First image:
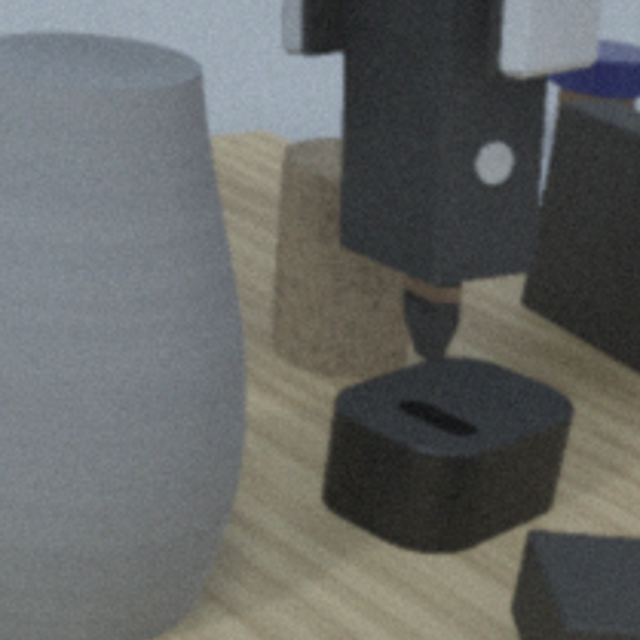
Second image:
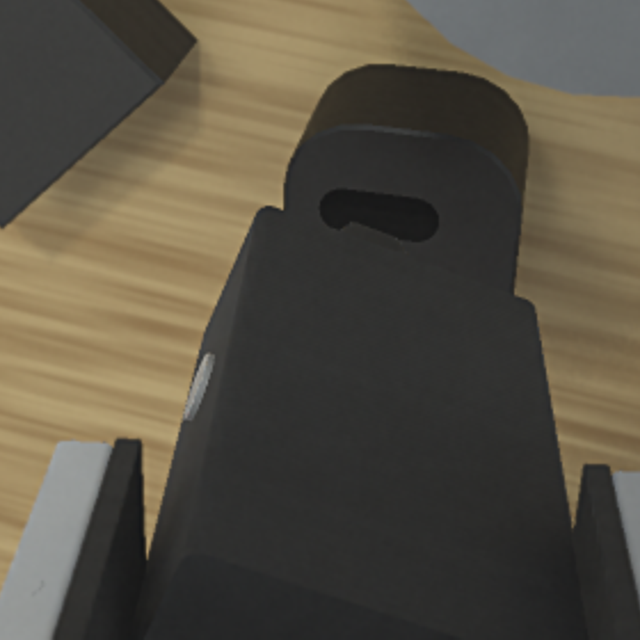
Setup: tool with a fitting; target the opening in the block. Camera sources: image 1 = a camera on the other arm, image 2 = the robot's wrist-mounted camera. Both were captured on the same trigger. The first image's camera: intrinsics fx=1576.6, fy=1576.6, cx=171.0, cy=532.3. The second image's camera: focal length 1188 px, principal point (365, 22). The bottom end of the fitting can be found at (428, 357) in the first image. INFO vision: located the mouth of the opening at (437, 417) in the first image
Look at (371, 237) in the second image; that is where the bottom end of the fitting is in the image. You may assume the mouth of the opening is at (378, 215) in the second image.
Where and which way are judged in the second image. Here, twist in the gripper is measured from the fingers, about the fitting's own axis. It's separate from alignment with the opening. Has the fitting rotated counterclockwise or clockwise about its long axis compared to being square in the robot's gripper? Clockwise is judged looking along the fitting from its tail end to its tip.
Clockwise
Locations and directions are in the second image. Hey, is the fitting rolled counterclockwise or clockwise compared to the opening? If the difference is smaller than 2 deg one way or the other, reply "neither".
Clockwise
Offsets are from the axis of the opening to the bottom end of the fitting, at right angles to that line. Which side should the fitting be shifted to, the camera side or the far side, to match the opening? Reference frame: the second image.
The far side, 4.5 mm.
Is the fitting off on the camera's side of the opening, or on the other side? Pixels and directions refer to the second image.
the camera's side
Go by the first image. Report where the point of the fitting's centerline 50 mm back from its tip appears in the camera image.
(442, 49)
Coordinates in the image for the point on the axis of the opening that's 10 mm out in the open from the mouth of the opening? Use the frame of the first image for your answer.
(447, 364)
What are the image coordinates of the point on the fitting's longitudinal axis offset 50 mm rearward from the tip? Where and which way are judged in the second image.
(356, 574)
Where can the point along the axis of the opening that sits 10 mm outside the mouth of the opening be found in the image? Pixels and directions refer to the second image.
(365, 257)
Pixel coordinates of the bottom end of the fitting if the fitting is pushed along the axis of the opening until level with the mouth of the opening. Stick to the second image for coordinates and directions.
(387, 187)
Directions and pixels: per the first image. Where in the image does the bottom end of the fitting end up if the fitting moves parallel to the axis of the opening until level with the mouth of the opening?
(417, 421)
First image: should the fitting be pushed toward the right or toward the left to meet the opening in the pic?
toward the right
